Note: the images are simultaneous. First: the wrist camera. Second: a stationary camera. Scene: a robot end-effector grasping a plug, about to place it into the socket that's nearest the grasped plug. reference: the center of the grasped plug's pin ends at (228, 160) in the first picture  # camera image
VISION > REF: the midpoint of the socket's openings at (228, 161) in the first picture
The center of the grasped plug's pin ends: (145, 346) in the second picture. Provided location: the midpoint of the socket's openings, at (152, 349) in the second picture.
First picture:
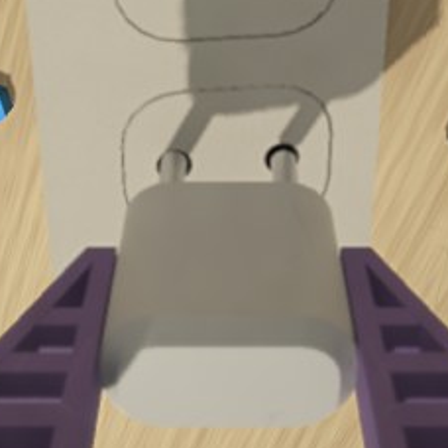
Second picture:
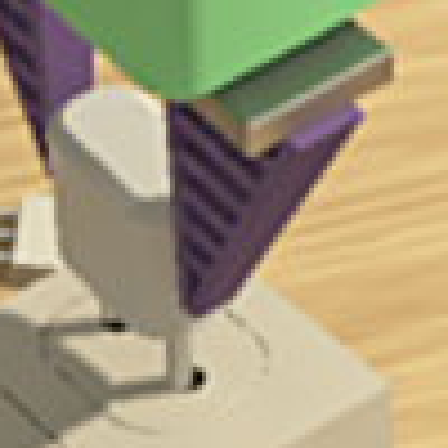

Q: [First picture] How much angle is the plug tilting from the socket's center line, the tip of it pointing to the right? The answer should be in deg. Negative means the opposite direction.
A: 7

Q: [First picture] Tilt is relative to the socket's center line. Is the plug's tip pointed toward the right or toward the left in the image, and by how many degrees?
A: Toward the right, 7°

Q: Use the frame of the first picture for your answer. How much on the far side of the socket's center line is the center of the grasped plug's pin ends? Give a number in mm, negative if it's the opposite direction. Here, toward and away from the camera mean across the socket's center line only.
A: -1

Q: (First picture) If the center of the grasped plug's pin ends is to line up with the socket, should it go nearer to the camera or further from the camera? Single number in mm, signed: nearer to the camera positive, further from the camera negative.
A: -1

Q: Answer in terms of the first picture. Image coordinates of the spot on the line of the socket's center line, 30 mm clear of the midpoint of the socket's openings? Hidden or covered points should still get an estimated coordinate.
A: (253, 287)

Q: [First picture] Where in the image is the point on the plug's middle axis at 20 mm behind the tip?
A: (228, 239)

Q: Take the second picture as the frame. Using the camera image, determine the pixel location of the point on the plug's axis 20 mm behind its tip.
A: (141, 262)

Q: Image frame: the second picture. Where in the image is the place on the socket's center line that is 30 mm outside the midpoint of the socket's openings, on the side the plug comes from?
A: (133, 208)

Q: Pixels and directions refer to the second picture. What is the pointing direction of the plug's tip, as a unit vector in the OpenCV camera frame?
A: [0.09, 0.68, 0.73]

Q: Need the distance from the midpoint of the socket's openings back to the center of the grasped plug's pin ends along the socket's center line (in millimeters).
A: 1

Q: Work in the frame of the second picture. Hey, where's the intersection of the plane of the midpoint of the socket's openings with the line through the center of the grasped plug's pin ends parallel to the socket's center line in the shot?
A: (146, 353)

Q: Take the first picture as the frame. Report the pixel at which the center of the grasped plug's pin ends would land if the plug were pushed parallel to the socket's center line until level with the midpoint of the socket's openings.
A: (227, 155)

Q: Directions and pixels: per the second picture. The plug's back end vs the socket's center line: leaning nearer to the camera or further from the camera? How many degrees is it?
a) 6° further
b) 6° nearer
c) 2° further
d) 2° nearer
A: b

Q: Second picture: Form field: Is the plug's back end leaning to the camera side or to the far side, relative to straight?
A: The back end leans 6° to the camera side.
